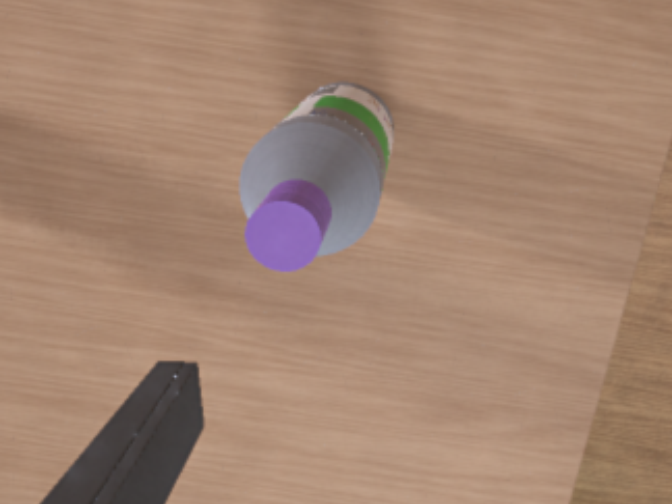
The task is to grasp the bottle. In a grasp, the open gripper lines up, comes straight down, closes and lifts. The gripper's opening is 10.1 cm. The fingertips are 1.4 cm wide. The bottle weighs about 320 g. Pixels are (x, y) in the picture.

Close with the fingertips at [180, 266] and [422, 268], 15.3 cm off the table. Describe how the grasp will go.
The fingers miss it, and close on air.
